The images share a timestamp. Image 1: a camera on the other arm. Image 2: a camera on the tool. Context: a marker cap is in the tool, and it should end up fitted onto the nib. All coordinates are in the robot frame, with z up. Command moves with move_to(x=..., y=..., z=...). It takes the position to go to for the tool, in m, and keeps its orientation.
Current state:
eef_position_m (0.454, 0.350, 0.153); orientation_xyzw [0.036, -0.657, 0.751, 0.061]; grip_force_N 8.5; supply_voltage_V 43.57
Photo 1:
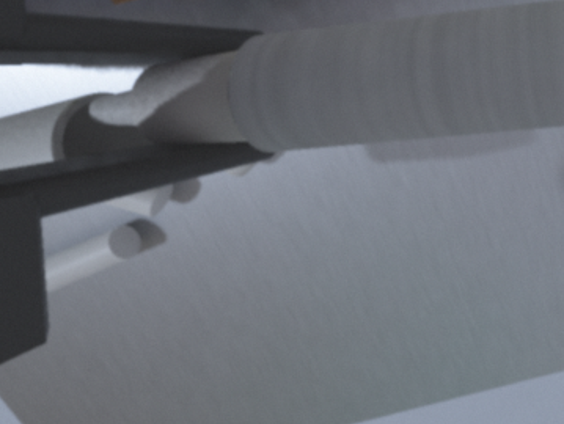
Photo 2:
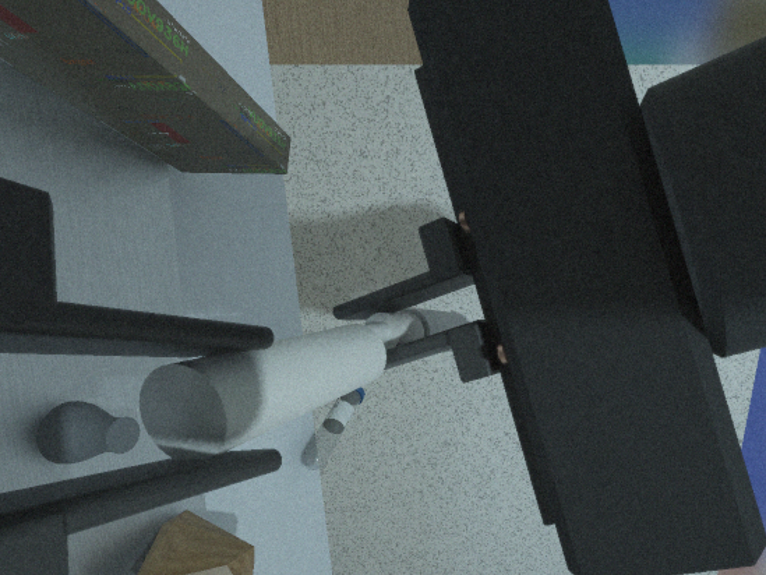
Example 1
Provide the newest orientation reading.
[0.036, -0.657, 0.751, 0.061]
